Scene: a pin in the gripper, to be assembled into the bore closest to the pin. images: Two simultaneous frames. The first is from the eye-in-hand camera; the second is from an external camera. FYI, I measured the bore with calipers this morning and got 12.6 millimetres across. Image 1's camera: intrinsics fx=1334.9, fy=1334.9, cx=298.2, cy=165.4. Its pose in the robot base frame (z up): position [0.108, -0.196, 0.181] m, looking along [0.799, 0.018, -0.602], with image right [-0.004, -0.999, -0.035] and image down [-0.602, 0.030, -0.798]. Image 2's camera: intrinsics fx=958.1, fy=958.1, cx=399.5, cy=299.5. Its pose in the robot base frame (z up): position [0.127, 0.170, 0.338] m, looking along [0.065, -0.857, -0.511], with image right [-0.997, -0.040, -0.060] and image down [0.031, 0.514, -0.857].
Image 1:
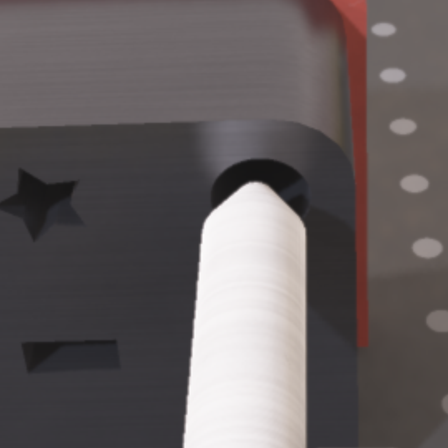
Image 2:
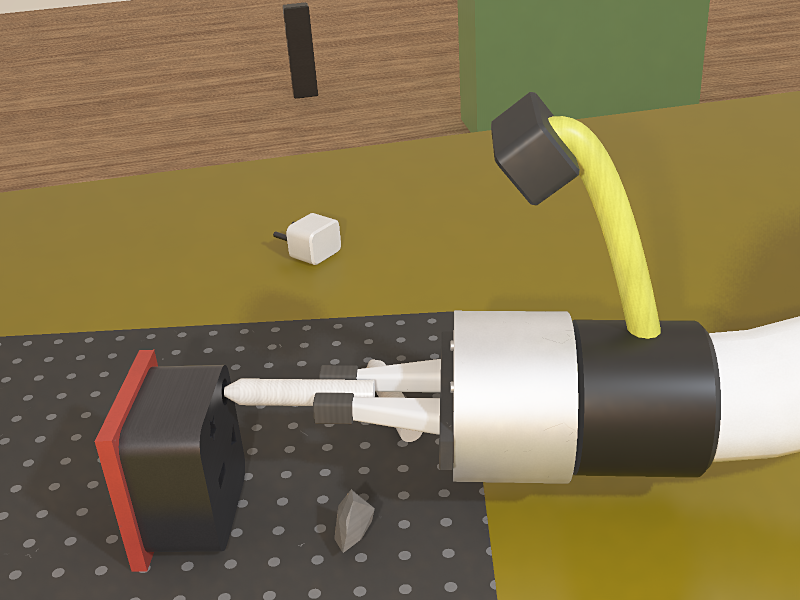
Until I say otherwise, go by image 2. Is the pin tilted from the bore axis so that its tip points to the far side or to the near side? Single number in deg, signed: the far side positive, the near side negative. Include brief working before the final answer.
If it were straight, the pin would be seen about 76° from end-on
It's seen about 77° from end-on
Its tail end leans 77 - 76 = 1° to the far side, so its tip points to the near side
=> -1

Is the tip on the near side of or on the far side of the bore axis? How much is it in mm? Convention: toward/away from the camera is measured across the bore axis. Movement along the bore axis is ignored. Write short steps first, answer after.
Image 2: tip at [225, 391], bore at [225, 391]
Image 1: tip at [256, 196], bore at [260, 198]
Let g be the gap along the axis, d the offset away from image 2's camera, and s the offset downward in image 2
s ≈ -0.1 mm
In image 2 it looks 0.0 mm out along the axis: 0.97 g + 0.25 d = 0.0
In image 1 it looks -0.6 mm across the axis (right is positive): 0.85 d - 0.53 s = -0.6
Solving: g = 0.2 mm, d = -0.8 mm
=> 0.8 mm to the near side

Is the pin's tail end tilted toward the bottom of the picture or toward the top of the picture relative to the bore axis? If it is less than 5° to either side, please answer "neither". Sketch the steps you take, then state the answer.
Tip at [225, 391]
50 mm back along its center line: [331, 392]
If it were straight, that would be at [331, 389]
The difference has a component of 4.0 px toward the bottom of the picture
At about 2.17 px/mm, that's 4.0 / 2.17 = 1.8 mm
Its tail end leans asin(1.8 / 50) = 2° that way, so its tip points toward the top of the picture
=> neither

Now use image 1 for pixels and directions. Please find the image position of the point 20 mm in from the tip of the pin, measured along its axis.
[251, 311]

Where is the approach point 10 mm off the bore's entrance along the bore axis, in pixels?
[259, 250]

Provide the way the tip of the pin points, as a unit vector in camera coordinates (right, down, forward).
[0.00, -0.63, 0.77]

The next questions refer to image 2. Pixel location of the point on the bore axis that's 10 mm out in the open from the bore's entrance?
[246, 391]

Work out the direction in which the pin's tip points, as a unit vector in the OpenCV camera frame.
[-1.00, -0.01, 0.05]

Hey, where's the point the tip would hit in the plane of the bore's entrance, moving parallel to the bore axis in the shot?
[224, 391]

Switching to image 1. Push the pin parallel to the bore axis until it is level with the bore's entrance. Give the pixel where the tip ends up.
[256, 195]

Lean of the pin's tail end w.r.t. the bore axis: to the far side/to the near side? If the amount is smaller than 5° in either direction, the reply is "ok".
ok

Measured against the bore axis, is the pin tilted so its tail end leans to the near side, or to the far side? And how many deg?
2° to the far side
